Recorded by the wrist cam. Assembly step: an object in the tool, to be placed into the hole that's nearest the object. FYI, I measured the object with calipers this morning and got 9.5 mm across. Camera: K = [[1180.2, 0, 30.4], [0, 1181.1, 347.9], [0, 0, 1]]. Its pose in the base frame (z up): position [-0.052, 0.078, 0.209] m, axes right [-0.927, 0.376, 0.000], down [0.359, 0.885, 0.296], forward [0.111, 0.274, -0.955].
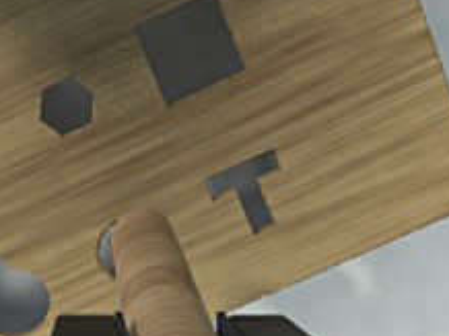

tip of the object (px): [143, 239]
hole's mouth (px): [131, 251]
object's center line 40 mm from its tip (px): [162, 309]
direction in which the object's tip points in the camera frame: [0.03, -0.29, 0.96]
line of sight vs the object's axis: 12°
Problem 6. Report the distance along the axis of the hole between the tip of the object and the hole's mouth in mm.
Unclear from nearly end-on: about 13 to 33 mm. A side view would help.
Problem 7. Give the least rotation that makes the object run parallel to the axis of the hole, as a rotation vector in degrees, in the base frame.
[-1, -2, 0]
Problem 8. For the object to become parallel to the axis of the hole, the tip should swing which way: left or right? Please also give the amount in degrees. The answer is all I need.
left, 2°
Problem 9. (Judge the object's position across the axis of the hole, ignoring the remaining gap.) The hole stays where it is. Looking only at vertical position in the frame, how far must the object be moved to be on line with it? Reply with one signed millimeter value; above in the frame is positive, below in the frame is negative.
-5.2 mm
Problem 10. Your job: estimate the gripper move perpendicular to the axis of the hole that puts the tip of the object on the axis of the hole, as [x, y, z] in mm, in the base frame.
[2.3, 4.7, 0.0]
